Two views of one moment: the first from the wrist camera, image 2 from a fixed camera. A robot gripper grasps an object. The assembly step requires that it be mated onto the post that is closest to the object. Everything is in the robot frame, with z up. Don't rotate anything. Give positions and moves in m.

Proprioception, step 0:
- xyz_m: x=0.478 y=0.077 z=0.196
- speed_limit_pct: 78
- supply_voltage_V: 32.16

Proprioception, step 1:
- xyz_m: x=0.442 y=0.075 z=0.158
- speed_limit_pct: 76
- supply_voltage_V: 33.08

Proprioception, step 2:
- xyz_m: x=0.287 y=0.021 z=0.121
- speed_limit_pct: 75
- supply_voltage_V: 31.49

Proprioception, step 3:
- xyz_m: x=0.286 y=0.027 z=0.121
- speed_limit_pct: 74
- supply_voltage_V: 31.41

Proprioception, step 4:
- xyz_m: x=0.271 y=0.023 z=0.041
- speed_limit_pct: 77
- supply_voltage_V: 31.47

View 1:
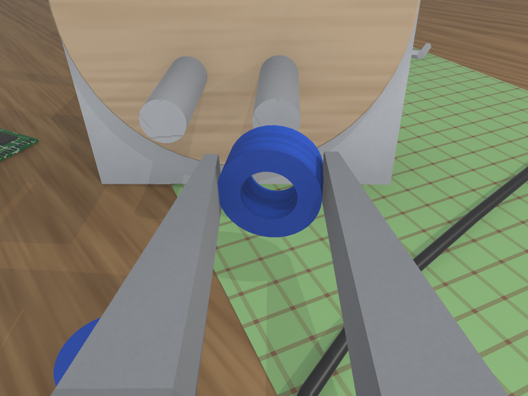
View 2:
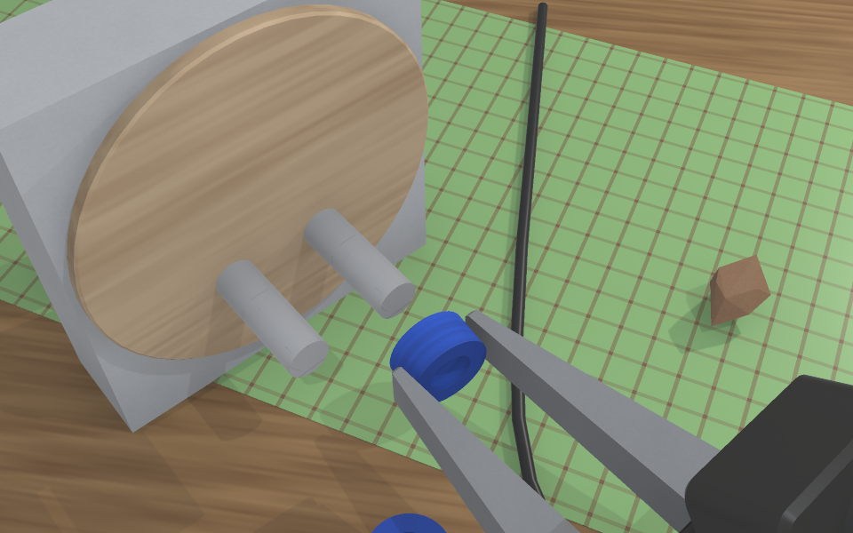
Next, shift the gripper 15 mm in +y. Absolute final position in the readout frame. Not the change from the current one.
x=0.271 y=0.038 z=0.041
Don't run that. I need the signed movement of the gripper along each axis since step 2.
x=-0.016 y=0.002 z=-0.080
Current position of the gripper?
x=0.271 y=0.023 z=0.041
